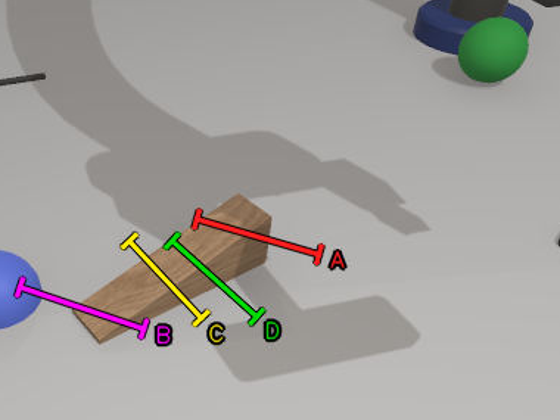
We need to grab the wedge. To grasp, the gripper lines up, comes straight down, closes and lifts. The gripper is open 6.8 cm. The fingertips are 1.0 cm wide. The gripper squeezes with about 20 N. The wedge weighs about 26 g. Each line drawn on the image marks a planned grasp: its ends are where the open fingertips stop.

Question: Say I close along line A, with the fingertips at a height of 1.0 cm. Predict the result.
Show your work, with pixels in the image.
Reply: Open fingertips: [196, 219] and [319, 254]
Way in: clear.
The fingers overlap it by 2.0 cm from their tips.
They meet a corner or a slope.
That's too steep for friction to hold.
Answer: It slips out as the fingers close.
